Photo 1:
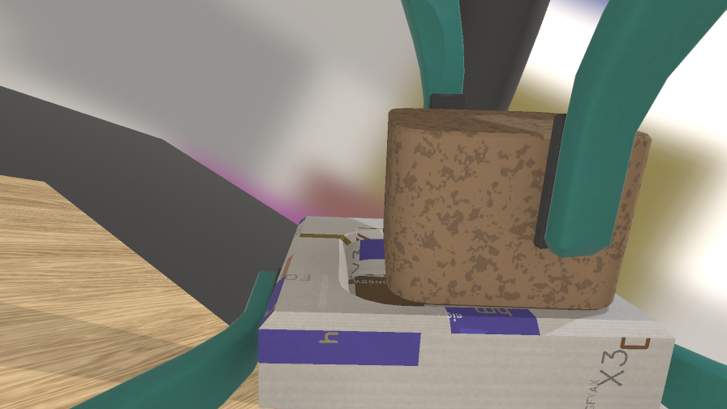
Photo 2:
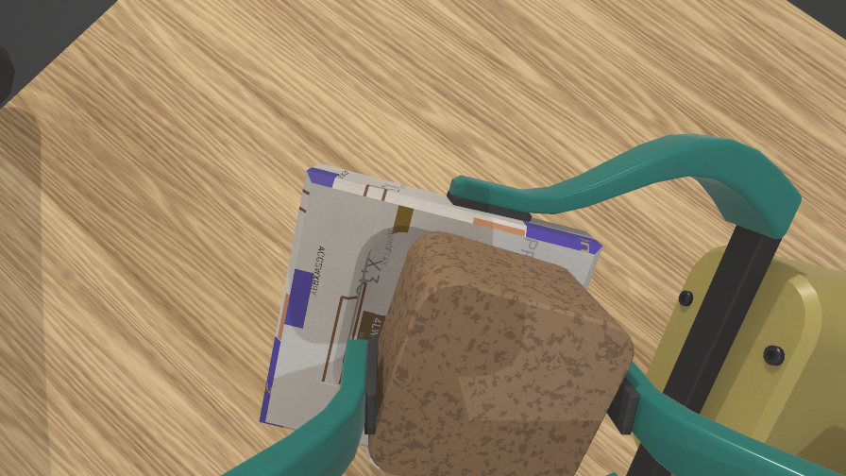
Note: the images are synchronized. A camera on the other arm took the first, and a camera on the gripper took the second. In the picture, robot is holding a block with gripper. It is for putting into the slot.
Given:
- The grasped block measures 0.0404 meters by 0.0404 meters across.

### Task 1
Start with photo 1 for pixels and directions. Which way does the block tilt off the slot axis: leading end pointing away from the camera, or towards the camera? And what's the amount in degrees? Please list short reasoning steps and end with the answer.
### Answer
If it were straight, the block would be seen about 73° from end-on
It's seen about 67° from end-on
Its back end leans 73 - 67 = 6° towards the camera, so its leading end points away from the camera
Final answer: 6° away

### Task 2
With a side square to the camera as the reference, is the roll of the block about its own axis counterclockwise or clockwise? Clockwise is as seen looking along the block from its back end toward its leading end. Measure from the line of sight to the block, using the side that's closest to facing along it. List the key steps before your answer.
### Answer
Across its leading end, its midline runs from [387, 255] to [572, 262]
Square to the camera, that would run from [389, 246] to [580, 273]
So it's rolled about 16° counterclockwise
Final answer: Counterclockwise

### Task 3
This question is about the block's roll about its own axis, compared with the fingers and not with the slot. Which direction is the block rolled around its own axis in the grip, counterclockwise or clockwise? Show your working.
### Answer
Across its leading end, its midline runs from [387, 255] to [572, 262]
Square in the fingers, that would run from [391, 266] to [559, 252]
So it's rolled about 15° clockwise
Final answer: Clockwise

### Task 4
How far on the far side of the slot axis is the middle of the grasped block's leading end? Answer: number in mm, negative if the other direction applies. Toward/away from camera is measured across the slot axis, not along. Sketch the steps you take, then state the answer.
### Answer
Photo 1: leading end at [479, 258], slot at [447, 260]
Photo 2: leading end at [472, 326], slot at [444, 336]
Let g be the gap along the axis, d the offset away from photo 1's camera, and s the offset to the right in photo 1
s ≈ 6.6 mm
In photo 1 it looks 1.1 mm out along the axis: 0.95 g + 0.31 d - 0.01 s = 1.1
In photo 2 it looks 6.7 mm across the axis (right is positive): -0.82 d + 0.57 s = 6.7
Solving: g = 2.4 mm, d = -3.6 mm
Final answer: -3.6

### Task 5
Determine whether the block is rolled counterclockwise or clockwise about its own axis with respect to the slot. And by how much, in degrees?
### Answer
4° clockwise

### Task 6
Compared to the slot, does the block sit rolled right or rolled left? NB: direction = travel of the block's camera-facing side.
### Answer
Left
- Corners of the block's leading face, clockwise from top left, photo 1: [384, 224], [538, 229], [623, 311], [390, 303]
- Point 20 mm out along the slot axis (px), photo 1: [456, 171]
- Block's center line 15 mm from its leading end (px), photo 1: [488, 190]
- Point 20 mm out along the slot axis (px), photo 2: [446, 381]
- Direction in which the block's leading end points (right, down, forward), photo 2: [-0.07, -0.32, 0.94]
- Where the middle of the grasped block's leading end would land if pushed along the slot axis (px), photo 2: [472, 322]
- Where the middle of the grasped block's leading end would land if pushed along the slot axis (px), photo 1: [478, 269]

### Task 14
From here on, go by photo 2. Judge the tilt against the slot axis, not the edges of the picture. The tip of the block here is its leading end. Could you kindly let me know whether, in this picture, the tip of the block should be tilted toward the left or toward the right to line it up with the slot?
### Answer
The tip should be tilted toward the right.

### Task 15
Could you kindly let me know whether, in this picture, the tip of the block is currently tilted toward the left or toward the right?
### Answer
The tip is tilted toward the left.
